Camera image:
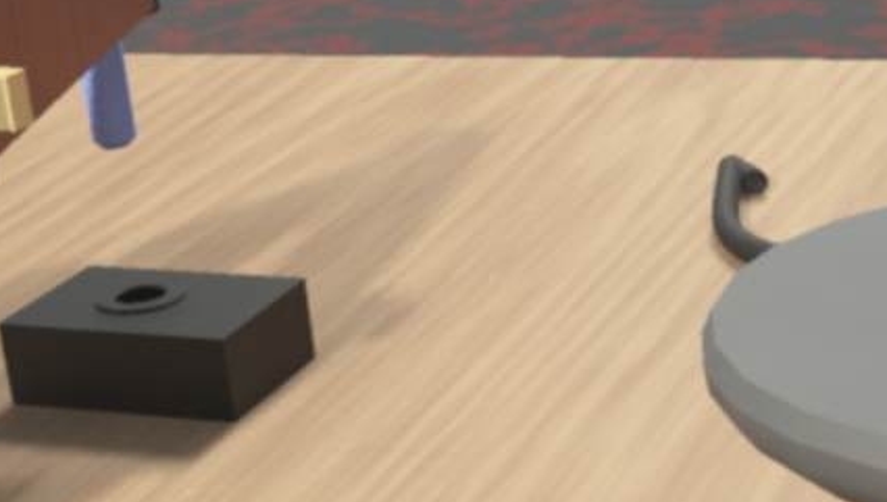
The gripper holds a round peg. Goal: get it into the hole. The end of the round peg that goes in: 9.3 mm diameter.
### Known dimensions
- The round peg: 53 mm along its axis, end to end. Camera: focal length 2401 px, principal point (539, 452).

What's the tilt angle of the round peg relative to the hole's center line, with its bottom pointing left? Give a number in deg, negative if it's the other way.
0
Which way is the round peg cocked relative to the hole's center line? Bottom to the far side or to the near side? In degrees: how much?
0 degrees
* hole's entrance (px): (140, 293)
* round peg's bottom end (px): (116, 145)
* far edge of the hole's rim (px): (138, 285)
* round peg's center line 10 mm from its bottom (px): (108, 99)
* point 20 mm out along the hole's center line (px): (125, 205)
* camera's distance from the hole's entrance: 52.4 cm
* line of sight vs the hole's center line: 71 degrees
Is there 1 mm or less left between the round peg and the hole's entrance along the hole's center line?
no
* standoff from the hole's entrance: 33.1 mm
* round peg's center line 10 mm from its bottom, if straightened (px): (108, 98)
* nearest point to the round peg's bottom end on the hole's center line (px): (115, 145)
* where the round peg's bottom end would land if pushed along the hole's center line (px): (140, 294)
